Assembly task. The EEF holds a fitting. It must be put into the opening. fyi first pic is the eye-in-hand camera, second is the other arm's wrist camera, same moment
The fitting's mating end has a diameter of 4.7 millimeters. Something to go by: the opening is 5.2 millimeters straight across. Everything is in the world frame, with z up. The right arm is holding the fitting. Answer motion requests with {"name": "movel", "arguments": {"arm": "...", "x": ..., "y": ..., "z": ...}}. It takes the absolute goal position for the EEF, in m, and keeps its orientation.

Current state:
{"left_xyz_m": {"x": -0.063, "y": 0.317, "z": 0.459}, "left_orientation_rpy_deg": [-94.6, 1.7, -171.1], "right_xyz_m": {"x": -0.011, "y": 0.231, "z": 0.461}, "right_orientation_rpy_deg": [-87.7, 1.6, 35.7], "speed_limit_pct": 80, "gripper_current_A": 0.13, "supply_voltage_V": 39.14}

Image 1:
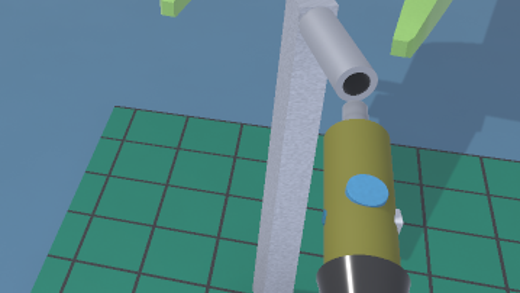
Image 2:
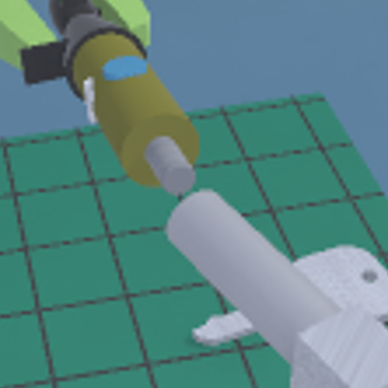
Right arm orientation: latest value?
[-87.7, 1.6, 35.7]
